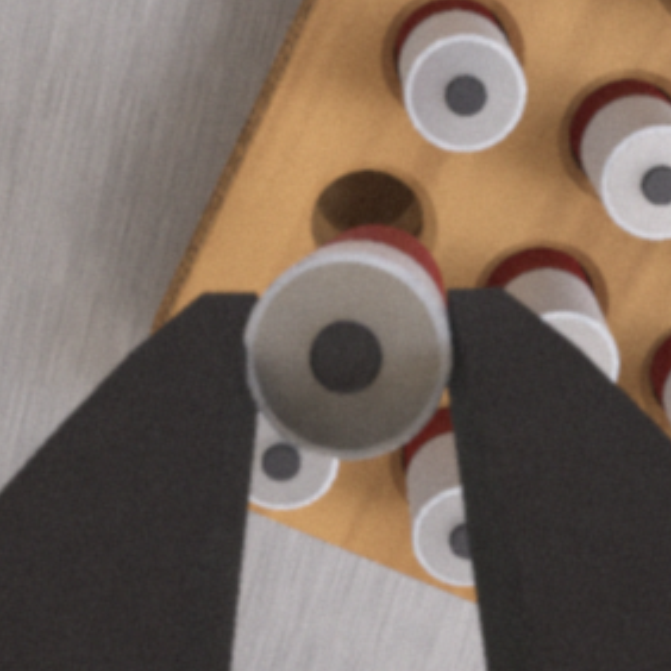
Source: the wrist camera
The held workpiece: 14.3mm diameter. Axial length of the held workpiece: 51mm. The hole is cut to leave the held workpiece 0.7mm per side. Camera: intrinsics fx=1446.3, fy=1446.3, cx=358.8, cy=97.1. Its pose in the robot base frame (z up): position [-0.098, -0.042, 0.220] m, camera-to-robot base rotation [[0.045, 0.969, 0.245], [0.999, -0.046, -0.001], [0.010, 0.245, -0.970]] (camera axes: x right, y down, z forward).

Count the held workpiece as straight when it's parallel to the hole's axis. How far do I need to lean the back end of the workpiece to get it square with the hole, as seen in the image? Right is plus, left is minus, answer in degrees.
3°
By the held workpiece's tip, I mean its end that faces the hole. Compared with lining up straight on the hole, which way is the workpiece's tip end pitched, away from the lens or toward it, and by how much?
Away from the lens, 17°
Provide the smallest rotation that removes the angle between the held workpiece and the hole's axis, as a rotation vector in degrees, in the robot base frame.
[-3, 17, 0]
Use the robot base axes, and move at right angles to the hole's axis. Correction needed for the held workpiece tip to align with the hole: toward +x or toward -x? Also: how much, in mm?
+x, 9 mm
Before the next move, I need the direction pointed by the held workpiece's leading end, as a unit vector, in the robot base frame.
[0.30, 0.05, -0.95]
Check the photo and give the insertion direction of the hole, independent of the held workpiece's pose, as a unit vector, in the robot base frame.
[0.00, 0.00, -1.00]
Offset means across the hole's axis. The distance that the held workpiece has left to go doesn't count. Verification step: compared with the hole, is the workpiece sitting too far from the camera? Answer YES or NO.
NO
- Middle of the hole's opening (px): (367, 228)
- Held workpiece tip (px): (375, 294)
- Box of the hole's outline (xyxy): [310, 173, 425, 282]
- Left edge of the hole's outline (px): (310, 231)
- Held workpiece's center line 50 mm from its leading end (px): (346, 355)
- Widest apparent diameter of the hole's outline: 116 px
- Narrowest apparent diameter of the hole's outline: 109 px
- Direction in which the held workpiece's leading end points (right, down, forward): [0.05, 0.05, 1.00]
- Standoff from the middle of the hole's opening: 46 mm
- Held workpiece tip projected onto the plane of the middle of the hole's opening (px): (367, 164)
